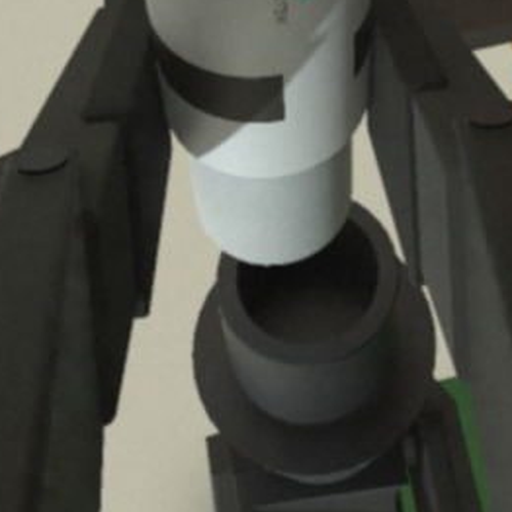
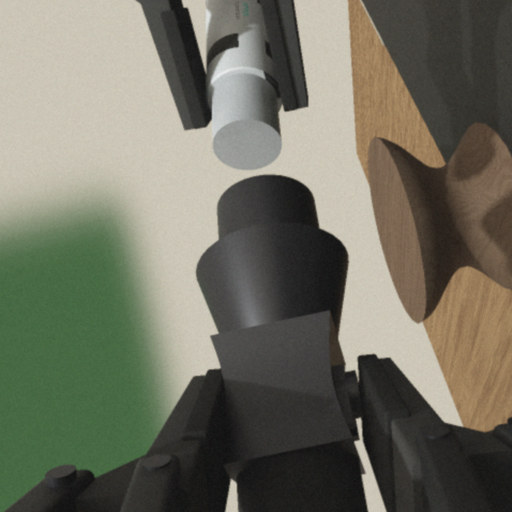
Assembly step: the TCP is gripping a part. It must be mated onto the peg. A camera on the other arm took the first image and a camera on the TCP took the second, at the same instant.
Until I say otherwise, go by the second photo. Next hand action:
Shift the part 5.0 mm left and 0.7 mm towards the camera. Then push it straight on.
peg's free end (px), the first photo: (274, 190)
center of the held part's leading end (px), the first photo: (307, 271)
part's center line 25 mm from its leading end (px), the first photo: (314, 339)
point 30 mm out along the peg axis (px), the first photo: (281, 289)
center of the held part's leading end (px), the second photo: (266, 207)
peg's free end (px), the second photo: (247, 146)
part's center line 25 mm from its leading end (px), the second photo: (274, 271)
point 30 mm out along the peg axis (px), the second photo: (251, 211)
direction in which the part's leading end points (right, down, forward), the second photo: [-0.16, -0.81, 0.56]
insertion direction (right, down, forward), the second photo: [-0.13, -0.81, 0.56]
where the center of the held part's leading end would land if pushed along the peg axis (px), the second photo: (261, 147)
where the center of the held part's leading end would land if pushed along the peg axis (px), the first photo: (303, 177)

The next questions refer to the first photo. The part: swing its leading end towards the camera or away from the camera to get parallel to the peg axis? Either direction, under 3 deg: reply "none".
none

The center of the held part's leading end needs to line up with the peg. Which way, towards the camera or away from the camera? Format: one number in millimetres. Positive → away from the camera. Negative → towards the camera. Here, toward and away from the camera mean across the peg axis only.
-1.8

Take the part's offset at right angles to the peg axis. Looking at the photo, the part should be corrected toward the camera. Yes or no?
Yes
